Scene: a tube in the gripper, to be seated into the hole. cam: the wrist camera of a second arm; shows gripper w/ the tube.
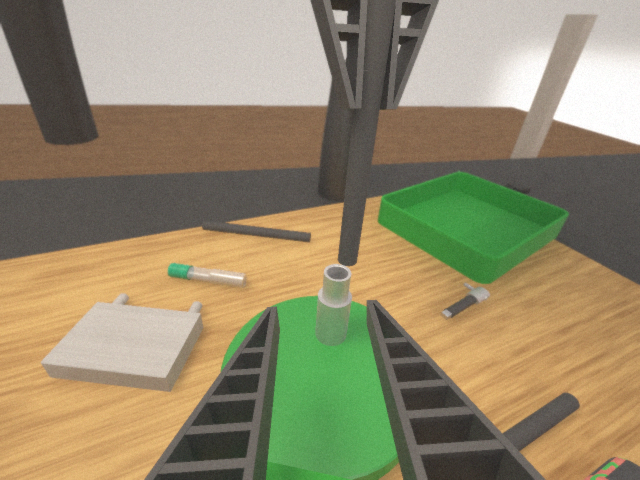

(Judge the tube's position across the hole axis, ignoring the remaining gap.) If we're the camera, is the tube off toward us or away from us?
toward us

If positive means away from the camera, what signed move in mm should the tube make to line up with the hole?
+9.5 mm

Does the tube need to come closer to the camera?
No.

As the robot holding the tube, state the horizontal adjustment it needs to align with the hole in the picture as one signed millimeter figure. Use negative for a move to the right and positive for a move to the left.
+3.8 mm

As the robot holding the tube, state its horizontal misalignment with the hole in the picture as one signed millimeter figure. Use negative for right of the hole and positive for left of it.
-3.8 mm
